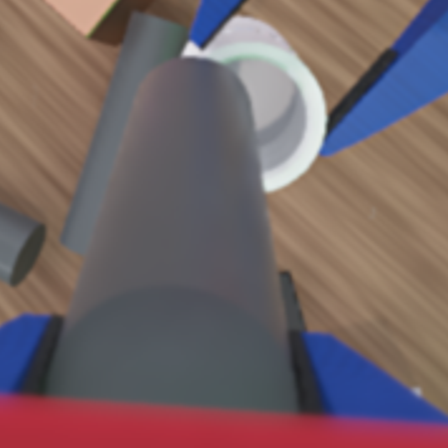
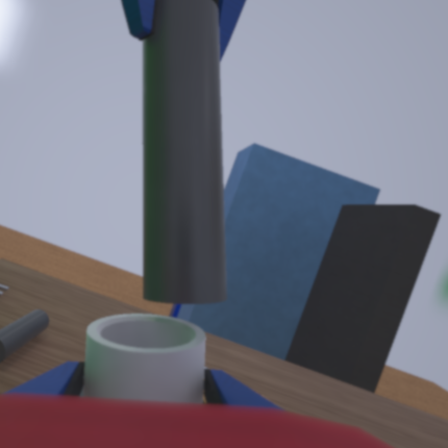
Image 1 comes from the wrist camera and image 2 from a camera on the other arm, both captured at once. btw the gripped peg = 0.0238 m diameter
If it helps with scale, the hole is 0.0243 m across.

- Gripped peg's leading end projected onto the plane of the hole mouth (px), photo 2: [183, 325]
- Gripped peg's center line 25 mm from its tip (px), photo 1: [188, 161]
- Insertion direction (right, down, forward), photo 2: [-0.05, 1.00, -0.04]
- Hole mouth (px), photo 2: [146, 329]
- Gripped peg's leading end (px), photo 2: [184, 297]

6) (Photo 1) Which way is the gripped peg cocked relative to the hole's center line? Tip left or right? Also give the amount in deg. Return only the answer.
1° right
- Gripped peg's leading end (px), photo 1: [192, 114]

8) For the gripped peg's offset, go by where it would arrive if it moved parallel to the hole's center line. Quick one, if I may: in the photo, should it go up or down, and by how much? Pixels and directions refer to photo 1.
Down, 2 mm

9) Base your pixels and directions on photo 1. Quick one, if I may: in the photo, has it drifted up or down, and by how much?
Up, 2 mm

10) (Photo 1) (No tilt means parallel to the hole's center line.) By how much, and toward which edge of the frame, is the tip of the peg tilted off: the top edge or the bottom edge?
6° toward the top edge

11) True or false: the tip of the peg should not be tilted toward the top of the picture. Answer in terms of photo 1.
True
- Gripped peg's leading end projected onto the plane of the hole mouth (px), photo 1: [192, 106]
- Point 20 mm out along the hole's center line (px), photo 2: [149, 254]
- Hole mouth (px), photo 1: [249, 117]

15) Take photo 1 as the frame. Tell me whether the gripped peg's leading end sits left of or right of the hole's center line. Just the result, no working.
Left

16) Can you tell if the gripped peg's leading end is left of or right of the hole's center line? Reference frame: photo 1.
Left
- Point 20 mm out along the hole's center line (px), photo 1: [255, 142]

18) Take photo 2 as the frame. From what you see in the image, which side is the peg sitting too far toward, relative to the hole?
The right

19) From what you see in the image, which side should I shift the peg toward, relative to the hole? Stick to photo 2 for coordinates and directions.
The left
